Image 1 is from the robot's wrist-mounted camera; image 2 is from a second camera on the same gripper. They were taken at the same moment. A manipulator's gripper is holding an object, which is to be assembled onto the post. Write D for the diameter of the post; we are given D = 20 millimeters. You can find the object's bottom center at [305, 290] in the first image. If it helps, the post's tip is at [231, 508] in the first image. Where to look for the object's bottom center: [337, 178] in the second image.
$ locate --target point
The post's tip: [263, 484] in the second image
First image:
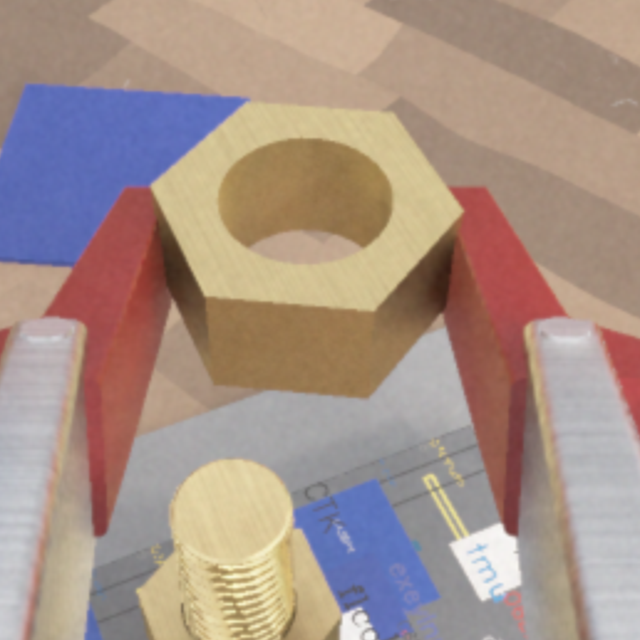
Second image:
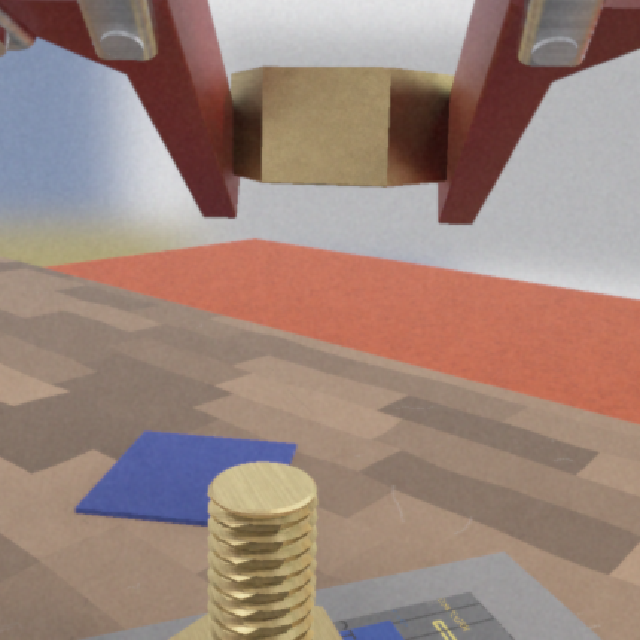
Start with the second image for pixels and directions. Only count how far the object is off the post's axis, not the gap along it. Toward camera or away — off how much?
1 mm toward the camera.
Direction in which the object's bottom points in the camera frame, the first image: [0.00, 0.68, 0.73]
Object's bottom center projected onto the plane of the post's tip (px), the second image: [329, 489]
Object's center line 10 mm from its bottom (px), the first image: [305, 237]
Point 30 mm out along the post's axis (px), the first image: [222, 400]
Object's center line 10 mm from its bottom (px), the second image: [338, 117]
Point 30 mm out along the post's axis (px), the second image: [265, 322]
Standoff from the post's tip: 55 mm
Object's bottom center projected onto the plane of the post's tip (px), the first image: [305, 511]
